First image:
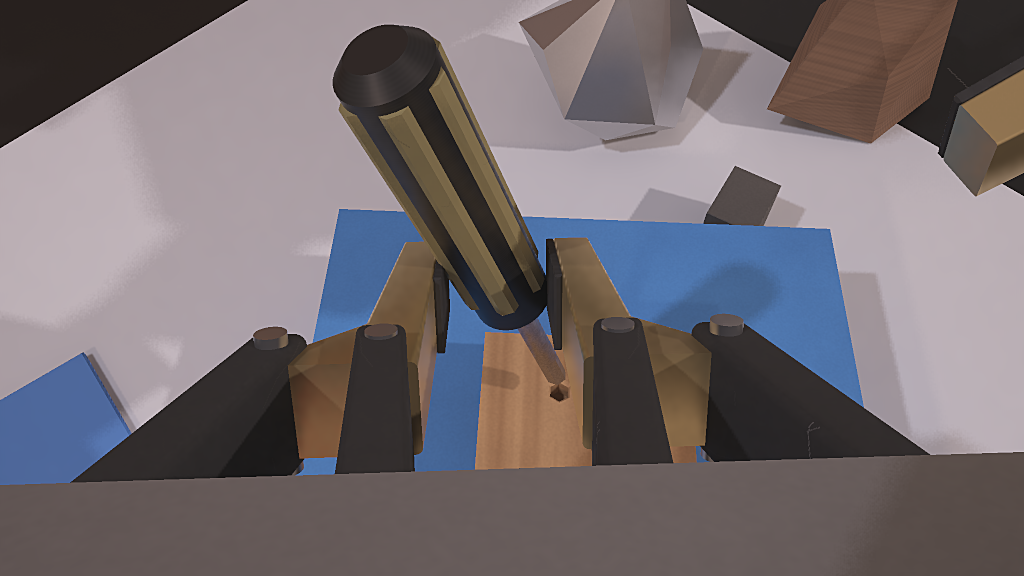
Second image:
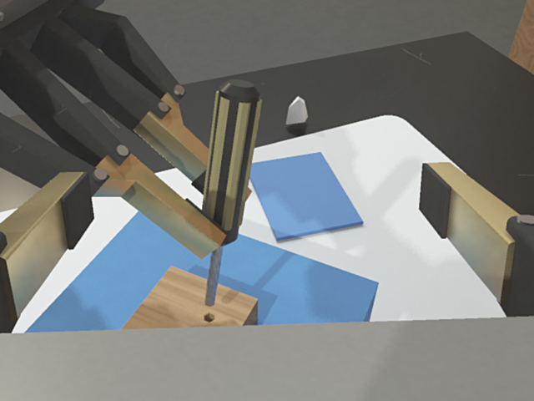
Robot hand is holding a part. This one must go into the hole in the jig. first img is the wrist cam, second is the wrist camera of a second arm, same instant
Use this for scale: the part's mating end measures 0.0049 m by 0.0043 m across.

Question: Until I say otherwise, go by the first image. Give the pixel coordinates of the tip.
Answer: [557, 376]
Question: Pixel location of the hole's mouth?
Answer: [559, 391]
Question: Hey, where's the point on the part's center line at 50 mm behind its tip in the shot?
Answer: [492, 260]
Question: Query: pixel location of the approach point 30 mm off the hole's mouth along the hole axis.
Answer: [566, 333]
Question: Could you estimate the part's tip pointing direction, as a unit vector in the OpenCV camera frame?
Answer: [0.29, 0.53, 0.80]
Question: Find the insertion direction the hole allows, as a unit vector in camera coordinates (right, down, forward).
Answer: [0.00, 0.53, 0.85]
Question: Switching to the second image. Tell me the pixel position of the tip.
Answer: [209, 303]
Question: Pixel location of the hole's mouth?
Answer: [209, 317]
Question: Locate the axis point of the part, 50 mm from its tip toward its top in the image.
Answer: [223, 207]
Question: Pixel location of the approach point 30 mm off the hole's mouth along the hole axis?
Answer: [206, 274]
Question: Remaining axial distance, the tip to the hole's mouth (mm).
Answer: 9 mm
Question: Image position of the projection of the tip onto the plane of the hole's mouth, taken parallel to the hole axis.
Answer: [210, 315]
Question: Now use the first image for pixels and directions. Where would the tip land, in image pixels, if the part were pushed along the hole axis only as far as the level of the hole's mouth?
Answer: [555, 391]
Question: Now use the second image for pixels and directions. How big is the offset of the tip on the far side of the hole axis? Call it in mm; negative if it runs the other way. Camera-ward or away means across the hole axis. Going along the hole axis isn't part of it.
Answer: 1
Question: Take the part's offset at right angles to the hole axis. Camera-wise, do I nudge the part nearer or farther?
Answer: nearer
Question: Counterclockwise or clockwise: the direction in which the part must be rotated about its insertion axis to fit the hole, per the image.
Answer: clockwise
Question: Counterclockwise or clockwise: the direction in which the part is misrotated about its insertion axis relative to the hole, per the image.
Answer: counterclockwise
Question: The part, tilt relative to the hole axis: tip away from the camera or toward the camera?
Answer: toward
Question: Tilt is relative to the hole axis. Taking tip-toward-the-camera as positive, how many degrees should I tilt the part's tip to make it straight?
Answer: -14 degrees
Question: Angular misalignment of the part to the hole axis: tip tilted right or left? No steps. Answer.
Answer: left
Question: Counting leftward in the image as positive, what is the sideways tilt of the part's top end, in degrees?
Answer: -10°
